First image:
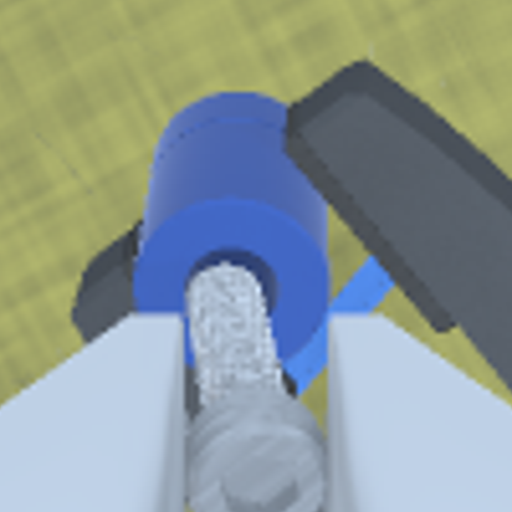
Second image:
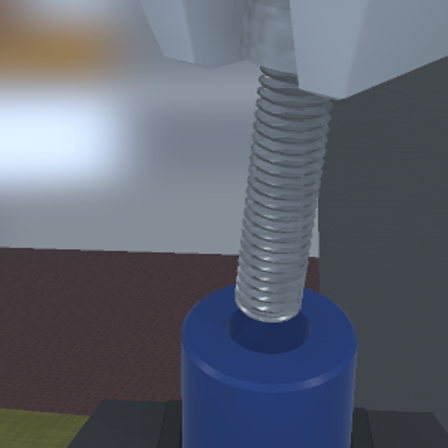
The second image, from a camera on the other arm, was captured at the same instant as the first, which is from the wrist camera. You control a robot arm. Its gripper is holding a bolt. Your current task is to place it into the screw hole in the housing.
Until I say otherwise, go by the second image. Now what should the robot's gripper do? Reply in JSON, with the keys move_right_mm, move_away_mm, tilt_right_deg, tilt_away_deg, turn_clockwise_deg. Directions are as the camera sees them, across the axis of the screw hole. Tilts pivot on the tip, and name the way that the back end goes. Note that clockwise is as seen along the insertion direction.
{"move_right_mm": 0.2, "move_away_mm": -0.7, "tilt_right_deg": -5, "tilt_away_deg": 4, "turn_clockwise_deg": 0}
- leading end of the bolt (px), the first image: (223, 297)
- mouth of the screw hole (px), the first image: (231, 291)
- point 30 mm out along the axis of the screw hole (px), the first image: (219, 500)
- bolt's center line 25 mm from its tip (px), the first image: (257, 471)
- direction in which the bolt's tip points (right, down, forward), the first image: [-0.10, -0.50, 0.86]
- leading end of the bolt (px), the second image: (267, 301)
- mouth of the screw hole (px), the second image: (268, 326)
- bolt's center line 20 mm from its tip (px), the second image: (296, 85)
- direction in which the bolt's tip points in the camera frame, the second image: [-0.10, 0.94, 0.33]
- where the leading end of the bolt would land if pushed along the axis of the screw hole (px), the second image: (267, 321)
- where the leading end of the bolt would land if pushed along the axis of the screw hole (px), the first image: (224, 286)
